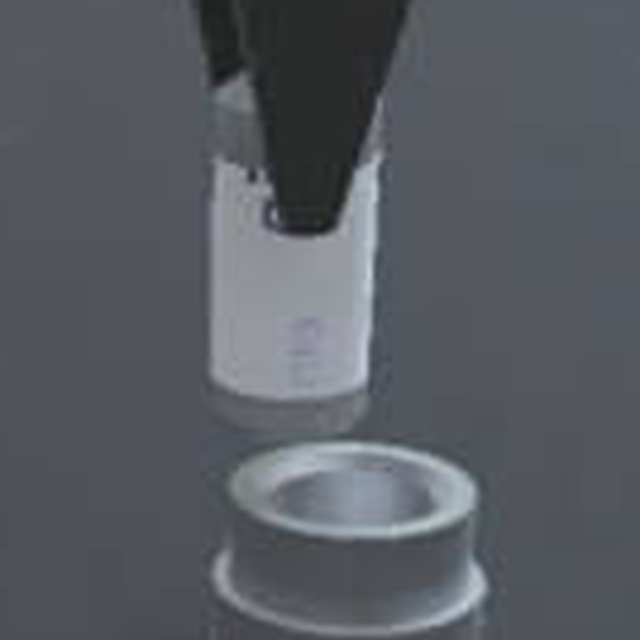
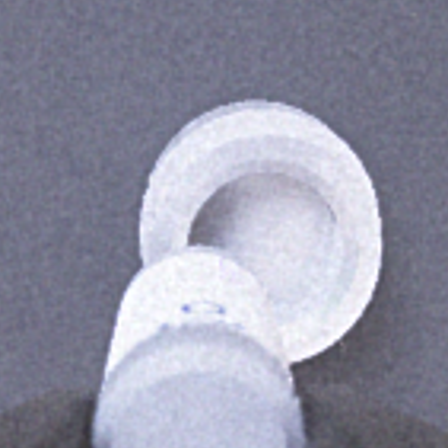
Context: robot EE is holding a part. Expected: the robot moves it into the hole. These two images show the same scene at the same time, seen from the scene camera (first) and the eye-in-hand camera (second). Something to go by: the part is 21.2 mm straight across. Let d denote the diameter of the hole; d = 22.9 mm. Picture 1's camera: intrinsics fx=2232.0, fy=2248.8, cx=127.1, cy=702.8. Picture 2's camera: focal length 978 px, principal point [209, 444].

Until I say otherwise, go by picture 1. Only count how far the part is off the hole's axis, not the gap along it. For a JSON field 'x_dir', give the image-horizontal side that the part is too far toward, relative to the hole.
left
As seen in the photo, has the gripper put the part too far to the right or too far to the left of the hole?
It has put it too far to the left.
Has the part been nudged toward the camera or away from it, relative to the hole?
Away from it
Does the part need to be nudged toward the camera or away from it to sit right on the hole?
Toward it
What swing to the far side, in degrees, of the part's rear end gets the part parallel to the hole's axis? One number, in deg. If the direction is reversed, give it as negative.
0
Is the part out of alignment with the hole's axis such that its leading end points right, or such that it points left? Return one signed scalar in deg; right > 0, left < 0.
0
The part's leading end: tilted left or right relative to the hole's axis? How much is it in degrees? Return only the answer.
0°
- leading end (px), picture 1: [286, 419]
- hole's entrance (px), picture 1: [352, 488]
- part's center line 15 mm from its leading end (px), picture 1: [290, 313]
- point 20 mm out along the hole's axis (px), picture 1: [359, 344]
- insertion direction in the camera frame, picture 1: [0.00, 0.89, 0.47]
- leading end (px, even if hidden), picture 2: [196, 317]
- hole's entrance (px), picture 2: [265, 256]
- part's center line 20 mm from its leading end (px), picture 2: [197, 366]
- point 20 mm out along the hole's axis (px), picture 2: [276, 294]
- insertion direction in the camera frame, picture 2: [-0.02, -0.41, 0.91]
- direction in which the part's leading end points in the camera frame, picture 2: [-0.02, -0.41, 0.91]
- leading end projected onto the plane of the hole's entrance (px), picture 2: [196, 304]
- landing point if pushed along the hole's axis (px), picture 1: [284, 464]
